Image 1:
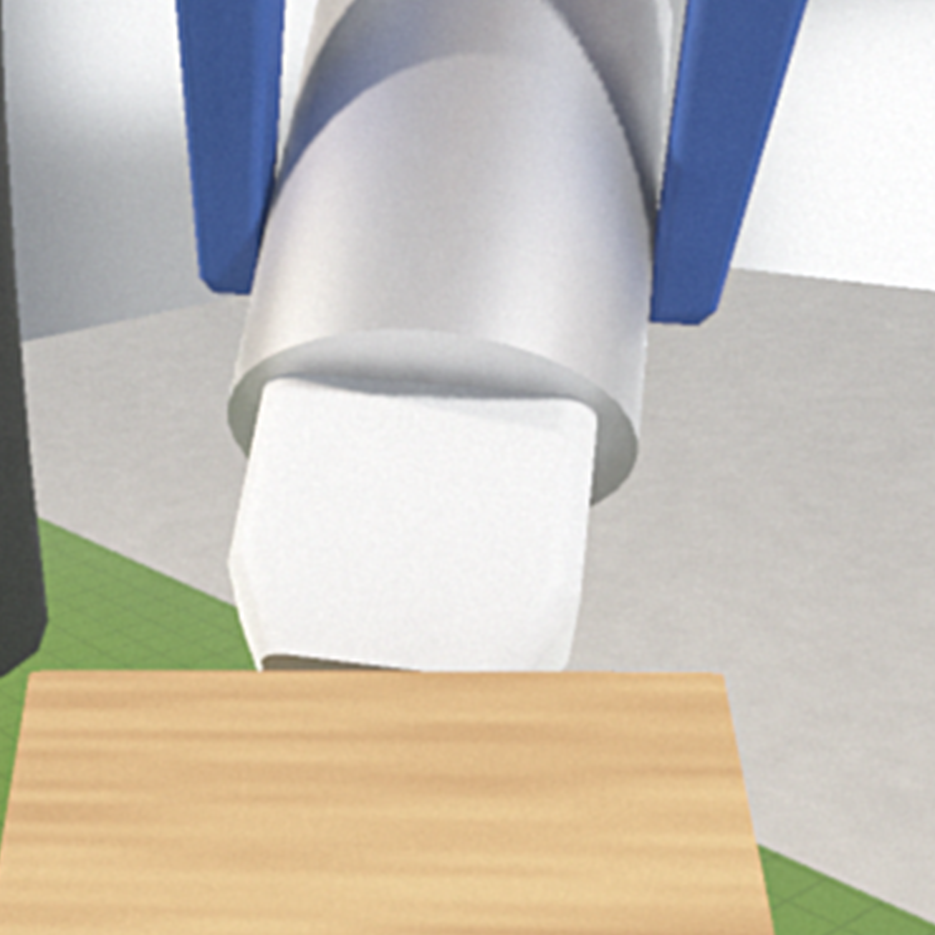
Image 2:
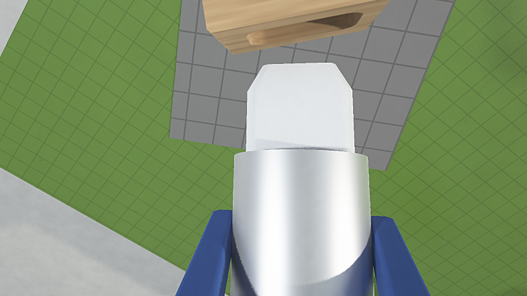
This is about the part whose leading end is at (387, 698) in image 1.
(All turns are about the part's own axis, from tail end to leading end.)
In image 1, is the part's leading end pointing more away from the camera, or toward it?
Toward
